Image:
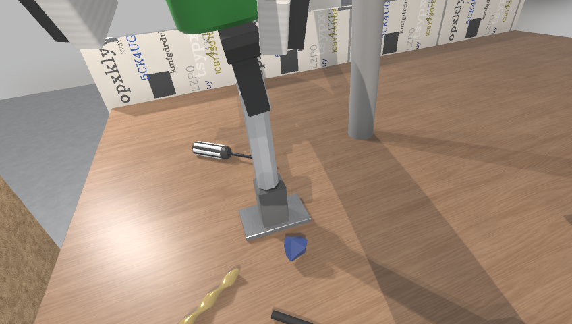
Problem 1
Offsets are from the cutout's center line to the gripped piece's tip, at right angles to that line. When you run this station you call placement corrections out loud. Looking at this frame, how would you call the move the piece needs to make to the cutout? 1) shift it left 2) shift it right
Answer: 2
